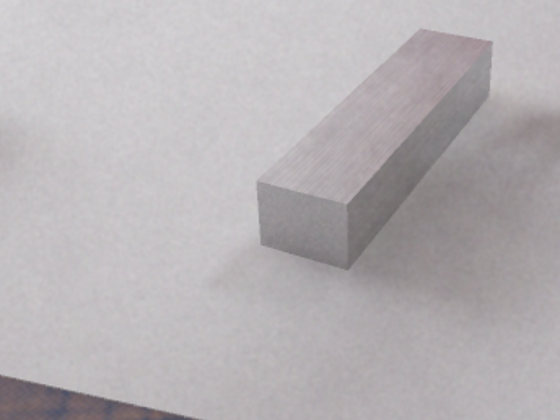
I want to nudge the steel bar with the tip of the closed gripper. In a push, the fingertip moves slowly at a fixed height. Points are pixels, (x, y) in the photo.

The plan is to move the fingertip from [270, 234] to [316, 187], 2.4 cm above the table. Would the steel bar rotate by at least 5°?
No
